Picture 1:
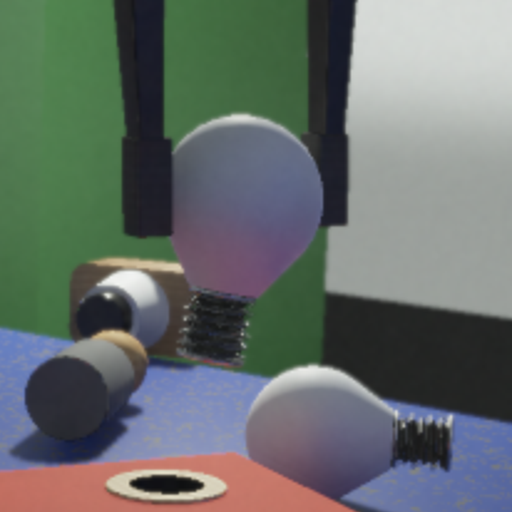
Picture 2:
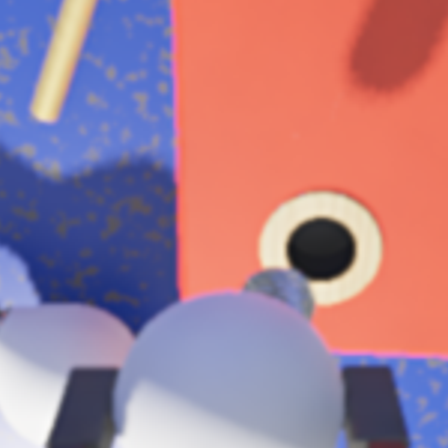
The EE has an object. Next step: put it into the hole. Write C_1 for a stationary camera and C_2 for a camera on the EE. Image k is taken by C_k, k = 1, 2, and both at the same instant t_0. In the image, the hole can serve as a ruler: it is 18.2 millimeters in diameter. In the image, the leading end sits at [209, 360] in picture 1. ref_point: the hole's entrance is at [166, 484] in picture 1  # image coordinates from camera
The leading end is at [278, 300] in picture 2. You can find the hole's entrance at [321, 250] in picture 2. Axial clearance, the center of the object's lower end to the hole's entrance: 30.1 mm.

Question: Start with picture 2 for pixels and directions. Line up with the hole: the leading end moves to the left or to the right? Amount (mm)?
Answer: right, 9.2 mm
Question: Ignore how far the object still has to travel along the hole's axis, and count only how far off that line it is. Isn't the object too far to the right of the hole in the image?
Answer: No
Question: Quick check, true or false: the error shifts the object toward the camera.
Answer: True
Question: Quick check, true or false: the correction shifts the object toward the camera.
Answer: False
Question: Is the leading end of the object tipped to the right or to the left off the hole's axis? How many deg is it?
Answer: right, 10°
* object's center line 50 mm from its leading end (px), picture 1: [250, 154]
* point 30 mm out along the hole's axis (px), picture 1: [171, 361]
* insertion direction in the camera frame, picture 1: [-0.06, 0.98, 0.17]
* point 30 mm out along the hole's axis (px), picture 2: [321, 308]
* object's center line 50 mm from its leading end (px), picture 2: [213, 440]
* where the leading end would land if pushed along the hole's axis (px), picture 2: [283, 243]
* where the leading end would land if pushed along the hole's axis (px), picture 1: [204, 482]
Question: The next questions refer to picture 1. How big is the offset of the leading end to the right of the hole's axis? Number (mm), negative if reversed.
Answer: 8.9
